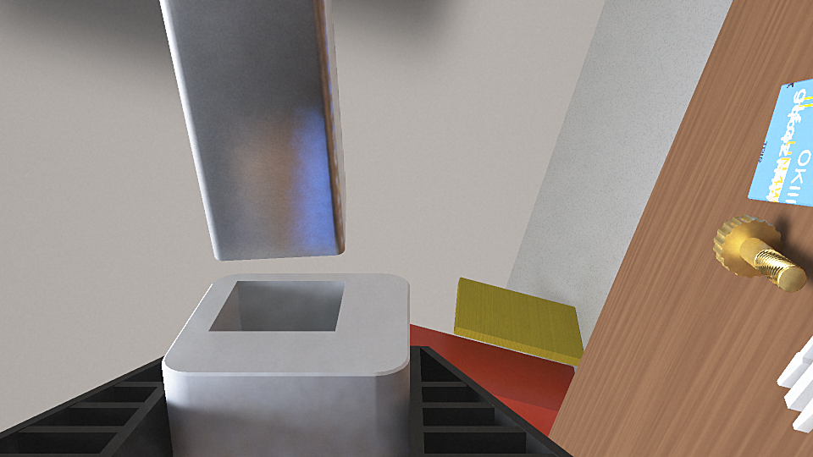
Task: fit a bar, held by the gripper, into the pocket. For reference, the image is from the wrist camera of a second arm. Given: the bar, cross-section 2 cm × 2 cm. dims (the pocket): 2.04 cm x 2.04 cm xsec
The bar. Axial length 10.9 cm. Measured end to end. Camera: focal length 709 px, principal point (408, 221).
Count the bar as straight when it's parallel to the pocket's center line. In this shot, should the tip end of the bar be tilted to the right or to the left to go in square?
It should be tilted to the left.

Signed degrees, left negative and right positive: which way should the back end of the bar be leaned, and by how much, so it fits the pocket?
+4°

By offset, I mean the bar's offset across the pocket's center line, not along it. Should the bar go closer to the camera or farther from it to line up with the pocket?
Farther

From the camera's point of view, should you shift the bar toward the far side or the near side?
The far side

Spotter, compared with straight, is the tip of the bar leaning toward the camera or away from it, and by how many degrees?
Away from the camera, 16°

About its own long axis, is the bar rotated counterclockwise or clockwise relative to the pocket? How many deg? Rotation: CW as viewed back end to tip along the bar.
counterclockwise, 3°

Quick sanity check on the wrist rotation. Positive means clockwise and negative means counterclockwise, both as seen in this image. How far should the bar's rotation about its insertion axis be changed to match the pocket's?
3°

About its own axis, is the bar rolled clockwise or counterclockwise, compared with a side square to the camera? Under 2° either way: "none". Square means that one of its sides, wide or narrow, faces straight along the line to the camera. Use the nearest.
clockwise

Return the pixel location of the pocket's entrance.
(282, 304)

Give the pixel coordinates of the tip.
(284, 221)

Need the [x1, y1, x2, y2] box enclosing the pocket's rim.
[208, 280, 345, 331]

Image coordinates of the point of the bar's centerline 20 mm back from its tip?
(269, 110)

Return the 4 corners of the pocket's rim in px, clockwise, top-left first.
(237, 280), (345, 280), (335, 331), (208, 331)

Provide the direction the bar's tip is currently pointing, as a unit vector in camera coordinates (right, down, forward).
[0.02, 0.82, 0.57]

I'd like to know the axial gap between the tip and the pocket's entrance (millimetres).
16 mm

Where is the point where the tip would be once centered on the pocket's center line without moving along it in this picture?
(277, 217)

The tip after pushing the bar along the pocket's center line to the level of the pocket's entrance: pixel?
(290, 309)

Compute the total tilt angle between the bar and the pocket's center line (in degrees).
16°
